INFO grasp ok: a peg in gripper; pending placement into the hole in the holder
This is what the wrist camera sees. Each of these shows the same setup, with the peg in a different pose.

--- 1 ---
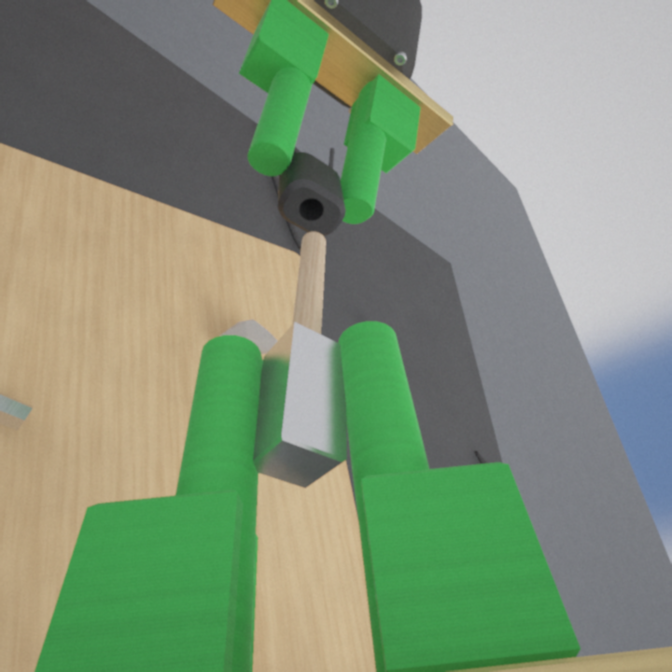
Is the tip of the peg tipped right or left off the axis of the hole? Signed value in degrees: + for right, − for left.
5

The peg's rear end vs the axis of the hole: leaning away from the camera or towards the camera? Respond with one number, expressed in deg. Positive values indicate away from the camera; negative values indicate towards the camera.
0
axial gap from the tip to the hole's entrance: 21.9 mm

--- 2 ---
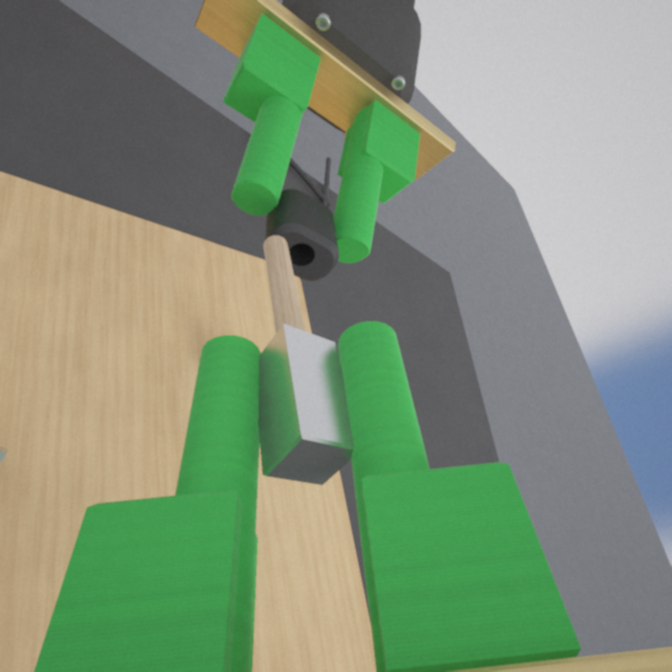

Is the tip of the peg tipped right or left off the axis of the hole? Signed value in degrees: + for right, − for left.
-6

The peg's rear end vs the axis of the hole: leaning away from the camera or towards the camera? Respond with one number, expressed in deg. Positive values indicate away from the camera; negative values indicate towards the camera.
-1
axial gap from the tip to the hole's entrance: 0.5 mm

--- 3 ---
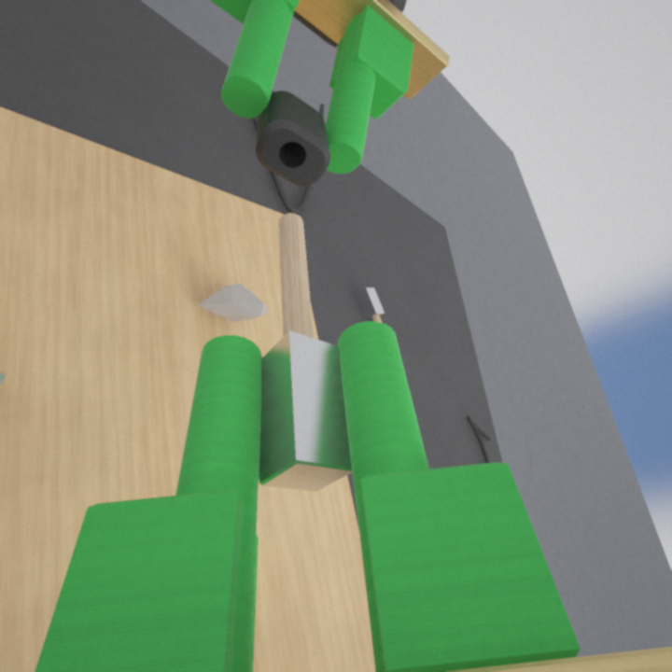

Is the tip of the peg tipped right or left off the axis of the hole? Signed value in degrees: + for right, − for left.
-1

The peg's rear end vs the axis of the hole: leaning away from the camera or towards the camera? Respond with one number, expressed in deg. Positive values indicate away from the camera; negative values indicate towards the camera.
6
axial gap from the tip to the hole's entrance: 23.1 mm
